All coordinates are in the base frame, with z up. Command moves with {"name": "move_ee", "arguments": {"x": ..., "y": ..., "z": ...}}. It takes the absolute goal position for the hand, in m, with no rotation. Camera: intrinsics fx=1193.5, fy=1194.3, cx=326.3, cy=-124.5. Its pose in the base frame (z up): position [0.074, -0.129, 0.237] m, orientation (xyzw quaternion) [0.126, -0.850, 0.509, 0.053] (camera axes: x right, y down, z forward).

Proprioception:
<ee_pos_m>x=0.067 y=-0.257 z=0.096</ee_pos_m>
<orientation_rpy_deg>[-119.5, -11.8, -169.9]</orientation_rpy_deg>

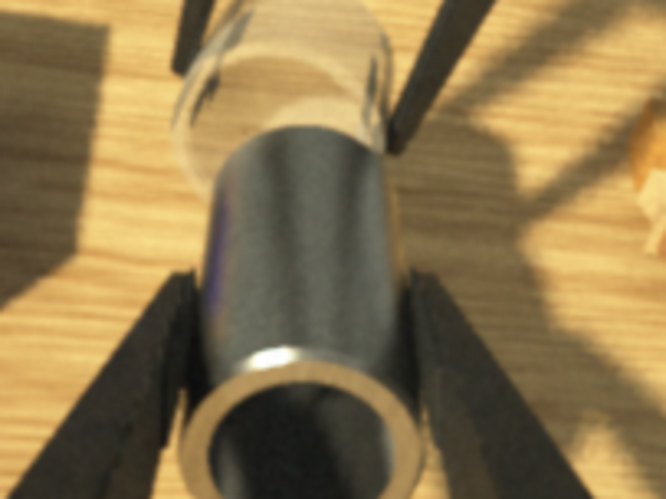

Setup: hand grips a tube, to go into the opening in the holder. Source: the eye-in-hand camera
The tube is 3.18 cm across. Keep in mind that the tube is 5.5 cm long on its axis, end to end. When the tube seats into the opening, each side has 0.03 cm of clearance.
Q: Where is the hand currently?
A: x=0.067 y=-0.257 z=0.096

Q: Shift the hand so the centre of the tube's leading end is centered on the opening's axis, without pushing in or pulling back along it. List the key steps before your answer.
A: Now at x=0.067 y=-0.257 z=0.096
Move by x=0.008 y=0.000 z=0.002
x: 0.067 + 0.008 = 0.075
y: -0.257 + 0.000 = -0.257
z: 0.096 + 0.002 = 0.098
=> {"name": "move_ee", "arguments": {"x": 0.075, "y": -0.257, "z": 0.098}}
